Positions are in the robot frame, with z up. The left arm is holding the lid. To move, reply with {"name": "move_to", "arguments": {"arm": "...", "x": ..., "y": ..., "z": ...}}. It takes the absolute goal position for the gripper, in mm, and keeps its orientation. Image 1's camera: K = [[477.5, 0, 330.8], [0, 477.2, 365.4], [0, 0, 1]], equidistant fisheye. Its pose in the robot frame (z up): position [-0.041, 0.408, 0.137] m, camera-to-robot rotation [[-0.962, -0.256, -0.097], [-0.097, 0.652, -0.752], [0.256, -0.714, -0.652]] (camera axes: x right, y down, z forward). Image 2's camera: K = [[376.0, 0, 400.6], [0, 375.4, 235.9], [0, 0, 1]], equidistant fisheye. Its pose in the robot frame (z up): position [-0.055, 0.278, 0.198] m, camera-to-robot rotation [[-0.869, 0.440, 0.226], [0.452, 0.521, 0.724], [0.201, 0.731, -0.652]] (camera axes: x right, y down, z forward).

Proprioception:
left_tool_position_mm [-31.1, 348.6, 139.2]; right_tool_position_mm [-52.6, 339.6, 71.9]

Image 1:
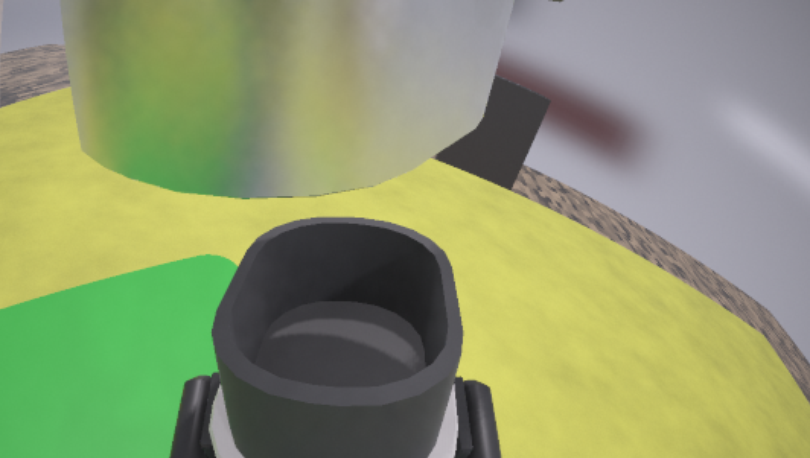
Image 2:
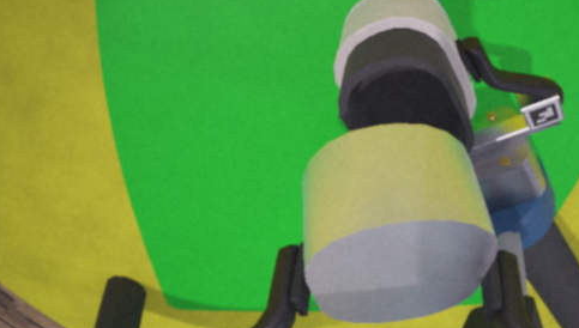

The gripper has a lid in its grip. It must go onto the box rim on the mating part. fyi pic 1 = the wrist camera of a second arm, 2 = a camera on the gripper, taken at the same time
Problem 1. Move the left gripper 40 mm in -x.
{"name": "move_to", "arguments": {"arm": "left", "x": -71.1, "y": 348.6, "z": 139.2}}
